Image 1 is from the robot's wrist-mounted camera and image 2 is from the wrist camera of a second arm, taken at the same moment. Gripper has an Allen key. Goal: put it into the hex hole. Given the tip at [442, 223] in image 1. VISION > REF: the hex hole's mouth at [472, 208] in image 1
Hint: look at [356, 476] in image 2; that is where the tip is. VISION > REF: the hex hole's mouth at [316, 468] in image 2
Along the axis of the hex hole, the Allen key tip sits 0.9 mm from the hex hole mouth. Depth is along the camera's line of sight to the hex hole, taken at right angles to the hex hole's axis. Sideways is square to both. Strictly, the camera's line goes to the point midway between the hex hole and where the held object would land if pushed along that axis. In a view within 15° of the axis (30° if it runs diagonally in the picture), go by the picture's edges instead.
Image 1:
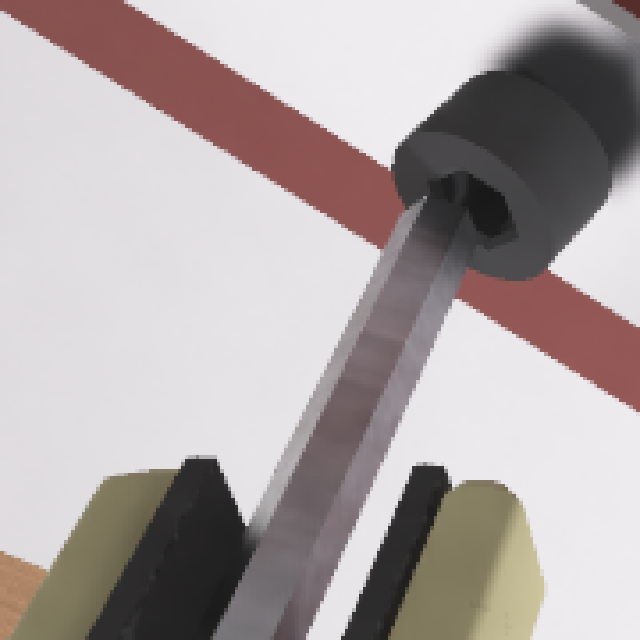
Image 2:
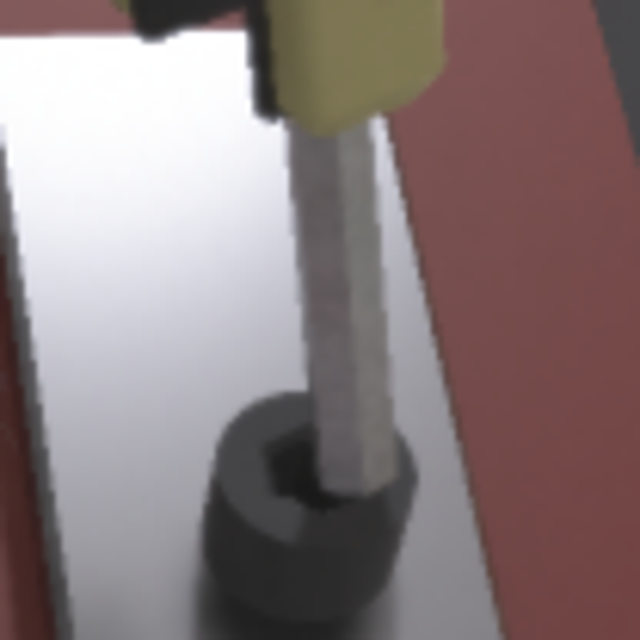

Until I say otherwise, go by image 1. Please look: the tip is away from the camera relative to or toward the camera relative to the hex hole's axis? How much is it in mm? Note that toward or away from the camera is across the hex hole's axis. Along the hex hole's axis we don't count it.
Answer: Away, 2.6 mm
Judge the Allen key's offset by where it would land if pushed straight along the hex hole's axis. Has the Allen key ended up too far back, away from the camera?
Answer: Yes
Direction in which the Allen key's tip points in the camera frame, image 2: [0.18, 0.78, 0.60]
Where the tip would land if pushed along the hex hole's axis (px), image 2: [354, 484]
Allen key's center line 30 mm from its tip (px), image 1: [297, 534]
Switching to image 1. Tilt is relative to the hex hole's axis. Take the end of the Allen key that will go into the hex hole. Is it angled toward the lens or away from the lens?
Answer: Away from the lens
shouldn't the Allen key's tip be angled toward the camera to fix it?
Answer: yes
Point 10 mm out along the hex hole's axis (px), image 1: [385, 296]
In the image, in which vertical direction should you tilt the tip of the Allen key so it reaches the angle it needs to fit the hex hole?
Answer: Down
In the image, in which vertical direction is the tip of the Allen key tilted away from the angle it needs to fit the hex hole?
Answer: Up
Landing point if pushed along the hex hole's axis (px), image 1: [449, 215]
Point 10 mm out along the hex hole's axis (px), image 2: [341, 366]
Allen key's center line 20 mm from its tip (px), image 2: [334, 207]
